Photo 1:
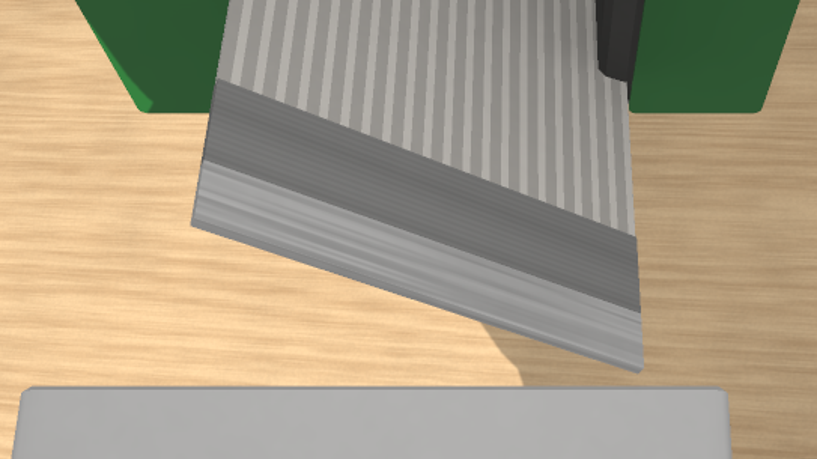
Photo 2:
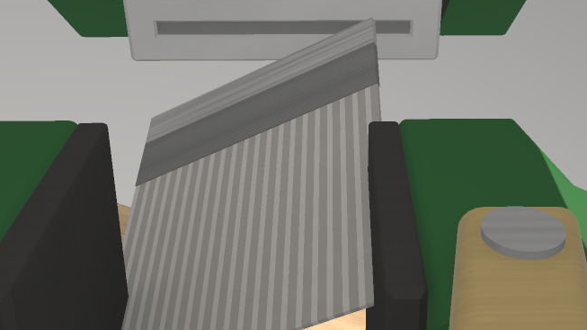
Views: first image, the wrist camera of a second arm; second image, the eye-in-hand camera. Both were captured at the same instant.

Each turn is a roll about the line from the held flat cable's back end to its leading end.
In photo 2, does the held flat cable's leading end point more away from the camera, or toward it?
Away
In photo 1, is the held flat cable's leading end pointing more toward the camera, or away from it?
Toward
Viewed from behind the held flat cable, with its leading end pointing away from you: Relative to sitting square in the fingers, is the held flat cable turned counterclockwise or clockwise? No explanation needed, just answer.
Counterclockwise
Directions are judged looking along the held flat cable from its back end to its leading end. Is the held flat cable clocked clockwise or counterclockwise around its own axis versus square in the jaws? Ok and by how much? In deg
29° counterclockwise
